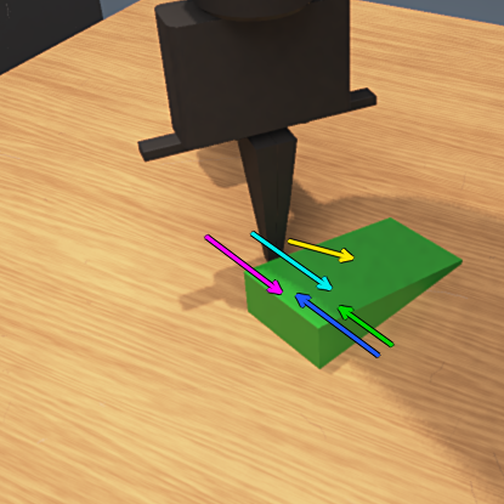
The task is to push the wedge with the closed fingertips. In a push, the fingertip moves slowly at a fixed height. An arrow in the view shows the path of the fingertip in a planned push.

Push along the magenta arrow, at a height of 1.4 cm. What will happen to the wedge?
It slides, and turns counterclockwise by about 15° (seen from above).
